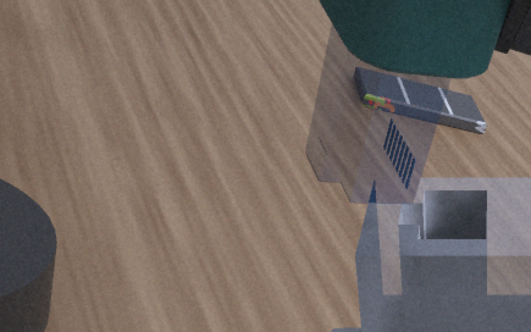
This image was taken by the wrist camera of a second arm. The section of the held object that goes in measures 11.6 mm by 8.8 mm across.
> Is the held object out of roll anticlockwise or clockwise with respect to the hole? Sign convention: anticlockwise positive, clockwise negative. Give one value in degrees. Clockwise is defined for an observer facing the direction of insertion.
25
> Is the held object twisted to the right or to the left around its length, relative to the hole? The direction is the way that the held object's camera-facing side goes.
right
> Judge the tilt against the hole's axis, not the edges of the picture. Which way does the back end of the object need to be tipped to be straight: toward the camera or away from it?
The back end needs to be tipped away from the camera.
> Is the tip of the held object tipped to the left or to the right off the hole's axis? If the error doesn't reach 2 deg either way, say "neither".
left
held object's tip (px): [363, 170]
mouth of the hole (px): [453, 213]
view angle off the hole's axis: 65 deg
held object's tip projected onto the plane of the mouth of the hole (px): [367, 213]
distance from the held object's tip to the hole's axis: 9.0 mm
